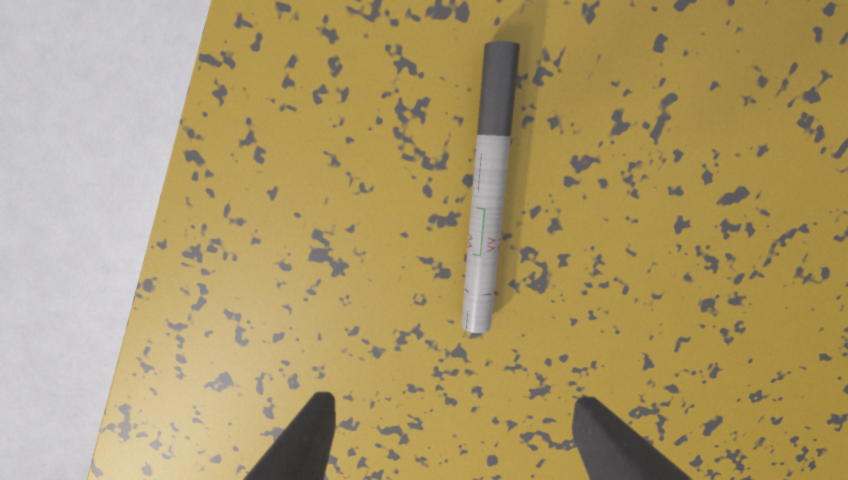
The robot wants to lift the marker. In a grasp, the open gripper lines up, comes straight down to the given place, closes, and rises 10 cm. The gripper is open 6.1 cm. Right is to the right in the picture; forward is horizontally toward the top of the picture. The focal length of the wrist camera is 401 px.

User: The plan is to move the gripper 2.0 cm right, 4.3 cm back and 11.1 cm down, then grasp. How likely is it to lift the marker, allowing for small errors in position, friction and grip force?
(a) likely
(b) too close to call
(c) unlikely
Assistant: c

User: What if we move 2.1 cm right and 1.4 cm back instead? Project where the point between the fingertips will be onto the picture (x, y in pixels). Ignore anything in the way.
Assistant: (532, 460)

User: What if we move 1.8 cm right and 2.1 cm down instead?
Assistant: (507, 367)
